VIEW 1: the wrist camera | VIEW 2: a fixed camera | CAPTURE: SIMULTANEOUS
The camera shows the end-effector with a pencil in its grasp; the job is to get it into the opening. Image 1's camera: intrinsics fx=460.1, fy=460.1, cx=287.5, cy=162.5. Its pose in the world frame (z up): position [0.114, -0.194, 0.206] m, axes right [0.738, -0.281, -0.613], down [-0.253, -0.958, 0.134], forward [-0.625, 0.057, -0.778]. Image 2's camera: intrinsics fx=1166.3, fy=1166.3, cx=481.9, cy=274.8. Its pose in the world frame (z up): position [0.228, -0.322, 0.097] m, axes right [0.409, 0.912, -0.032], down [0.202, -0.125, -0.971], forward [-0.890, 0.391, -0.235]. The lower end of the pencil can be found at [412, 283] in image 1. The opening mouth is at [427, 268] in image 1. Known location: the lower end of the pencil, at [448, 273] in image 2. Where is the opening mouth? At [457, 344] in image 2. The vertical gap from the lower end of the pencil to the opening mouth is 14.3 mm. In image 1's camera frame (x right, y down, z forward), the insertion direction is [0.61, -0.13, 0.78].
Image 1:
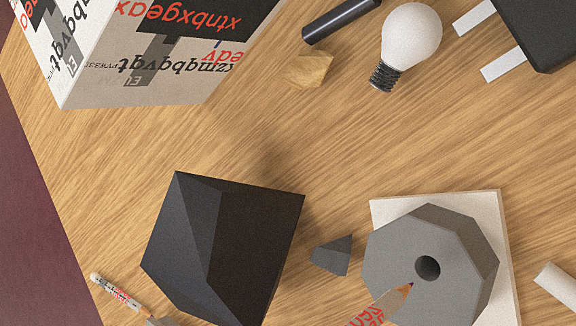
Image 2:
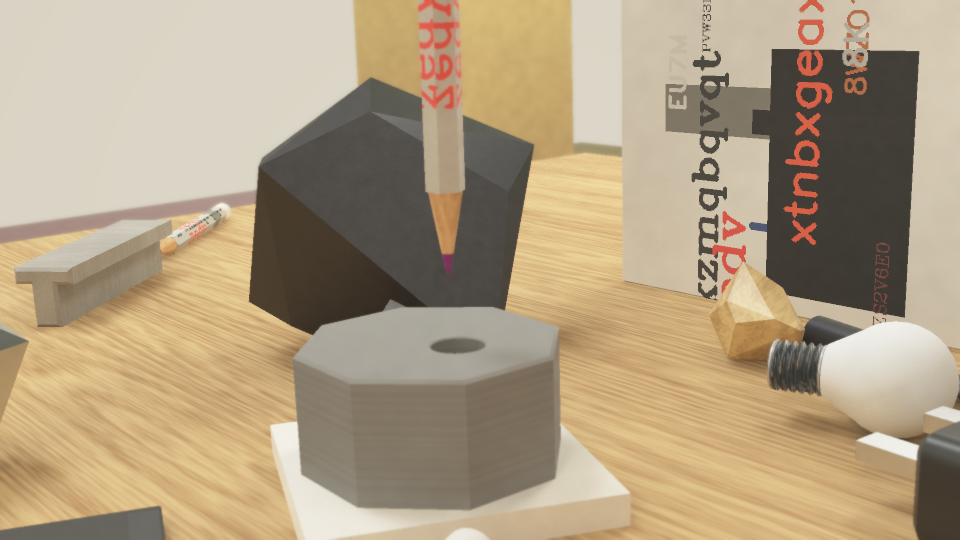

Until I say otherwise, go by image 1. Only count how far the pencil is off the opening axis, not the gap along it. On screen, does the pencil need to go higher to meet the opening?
Yes
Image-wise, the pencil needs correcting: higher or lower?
Higher
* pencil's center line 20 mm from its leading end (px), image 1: [389, 302]
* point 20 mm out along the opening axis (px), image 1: [407, 285]
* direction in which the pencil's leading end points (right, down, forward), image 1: [0.61, -0.13, 0.78]
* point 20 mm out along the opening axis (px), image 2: [453, 243]
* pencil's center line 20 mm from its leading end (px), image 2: [444, 169]
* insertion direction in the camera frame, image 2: [0.03, 0.97, 0.23]
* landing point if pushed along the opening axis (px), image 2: [451, 345]
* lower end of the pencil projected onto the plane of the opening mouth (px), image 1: [426, 271]
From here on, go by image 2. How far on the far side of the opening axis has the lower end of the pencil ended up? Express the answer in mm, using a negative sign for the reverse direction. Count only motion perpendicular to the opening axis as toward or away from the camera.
0
